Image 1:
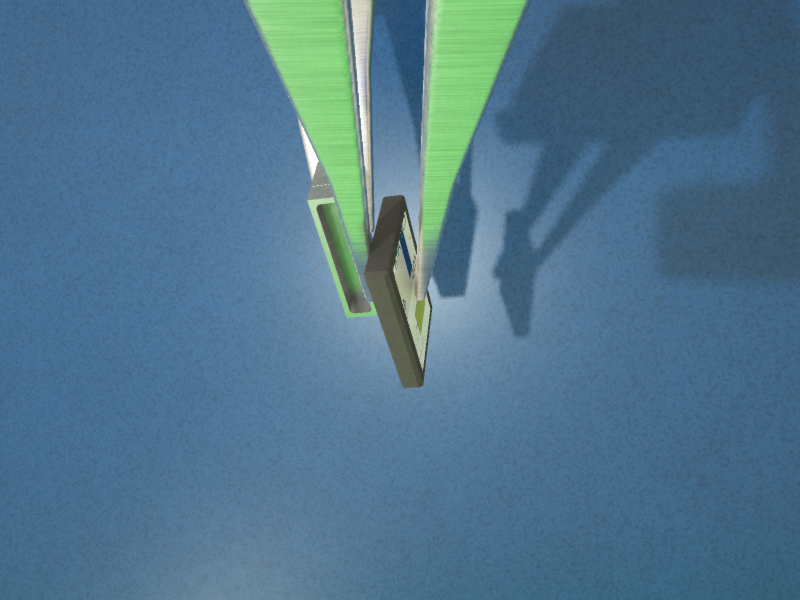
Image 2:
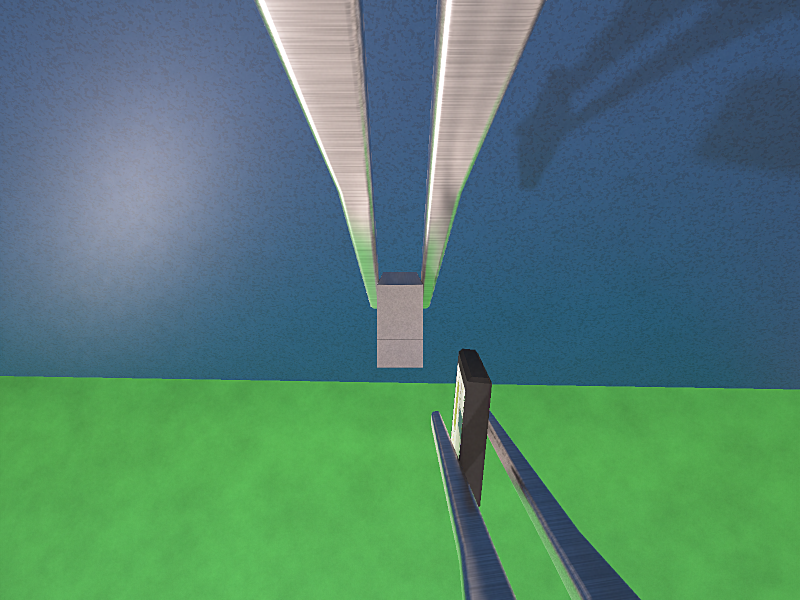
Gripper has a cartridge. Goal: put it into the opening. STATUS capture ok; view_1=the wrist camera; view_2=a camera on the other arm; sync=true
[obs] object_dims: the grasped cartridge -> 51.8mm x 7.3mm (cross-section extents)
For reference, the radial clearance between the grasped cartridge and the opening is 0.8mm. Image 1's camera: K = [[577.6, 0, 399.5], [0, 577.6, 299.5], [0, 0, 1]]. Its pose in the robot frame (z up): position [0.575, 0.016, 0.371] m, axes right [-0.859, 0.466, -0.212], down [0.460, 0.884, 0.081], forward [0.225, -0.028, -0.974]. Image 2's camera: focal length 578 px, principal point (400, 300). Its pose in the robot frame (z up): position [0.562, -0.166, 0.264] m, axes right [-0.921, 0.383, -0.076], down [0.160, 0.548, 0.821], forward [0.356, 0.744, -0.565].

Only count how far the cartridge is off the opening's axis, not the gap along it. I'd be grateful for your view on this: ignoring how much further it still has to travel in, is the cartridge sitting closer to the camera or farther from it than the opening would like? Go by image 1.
closer
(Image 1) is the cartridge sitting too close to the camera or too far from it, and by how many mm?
too close to the camera, 10.1 mm
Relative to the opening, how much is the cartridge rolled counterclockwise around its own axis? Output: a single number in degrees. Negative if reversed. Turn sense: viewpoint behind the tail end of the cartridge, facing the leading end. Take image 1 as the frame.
3.1
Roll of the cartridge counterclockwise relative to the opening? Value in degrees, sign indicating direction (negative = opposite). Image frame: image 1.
3.1
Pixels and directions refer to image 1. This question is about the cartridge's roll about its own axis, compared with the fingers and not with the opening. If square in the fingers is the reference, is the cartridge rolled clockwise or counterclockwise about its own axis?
Counterclockwise
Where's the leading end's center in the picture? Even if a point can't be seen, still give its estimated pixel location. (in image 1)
(409, 255)
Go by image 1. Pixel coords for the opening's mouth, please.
(346, 262)
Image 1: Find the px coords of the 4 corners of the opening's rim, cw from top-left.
(314, 204), (340, 201), (372, 311), (350, 313)
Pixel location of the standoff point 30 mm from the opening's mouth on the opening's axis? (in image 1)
(336, 322)
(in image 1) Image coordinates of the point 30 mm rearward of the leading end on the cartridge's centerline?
(399, 315)
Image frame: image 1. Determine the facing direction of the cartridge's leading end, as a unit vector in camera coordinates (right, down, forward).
[0.12, -0.69, 0.71]
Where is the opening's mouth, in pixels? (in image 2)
(399, 348)
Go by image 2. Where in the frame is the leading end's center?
(473, 361)
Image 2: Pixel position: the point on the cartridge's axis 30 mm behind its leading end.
(465, 449)
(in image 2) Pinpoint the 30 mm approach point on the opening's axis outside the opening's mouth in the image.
(399, 434)
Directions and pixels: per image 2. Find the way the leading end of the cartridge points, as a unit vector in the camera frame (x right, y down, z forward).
[0.08, -0.99, -0.09]
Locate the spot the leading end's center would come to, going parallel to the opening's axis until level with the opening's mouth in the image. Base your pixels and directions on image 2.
(473, 350)
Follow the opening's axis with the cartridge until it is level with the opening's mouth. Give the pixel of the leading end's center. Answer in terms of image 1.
(410, 248)
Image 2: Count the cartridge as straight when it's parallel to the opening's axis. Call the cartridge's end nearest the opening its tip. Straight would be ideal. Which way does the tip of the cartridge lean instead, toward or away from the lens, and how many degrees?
Away from the lens, 1.6°
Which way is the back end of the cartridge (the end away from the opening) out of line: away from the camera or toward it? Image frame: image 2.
Toward it
